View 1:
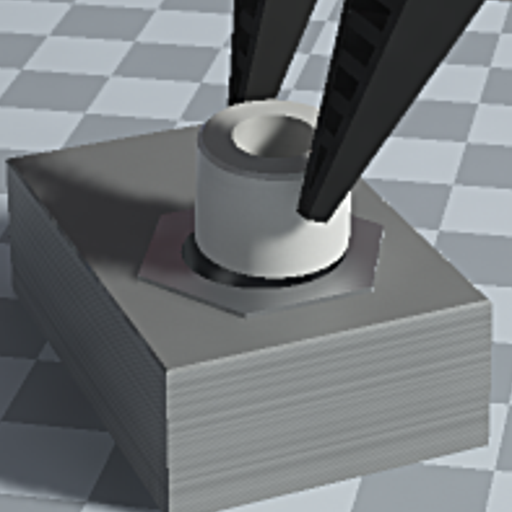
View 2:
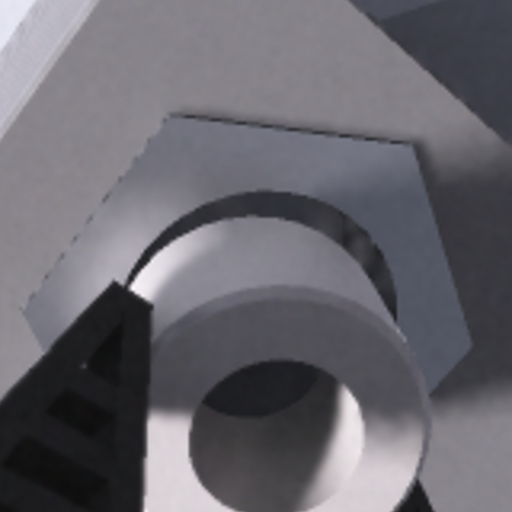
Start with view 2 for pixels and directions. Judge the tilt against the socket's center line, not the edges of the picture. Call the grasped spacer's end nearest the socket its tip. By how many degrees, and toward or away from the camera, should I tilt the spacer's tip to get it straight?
5.2 degrees, toward the camera.
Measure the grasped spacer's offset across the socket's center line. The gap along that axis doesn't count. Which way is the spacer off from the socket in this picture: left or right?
left
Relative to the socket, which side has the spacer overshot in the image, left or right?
Left
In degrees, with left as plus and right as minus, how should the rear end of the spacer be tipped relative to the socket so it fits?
-2.8°
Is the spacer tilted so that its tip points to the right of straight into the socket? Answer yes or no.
yes
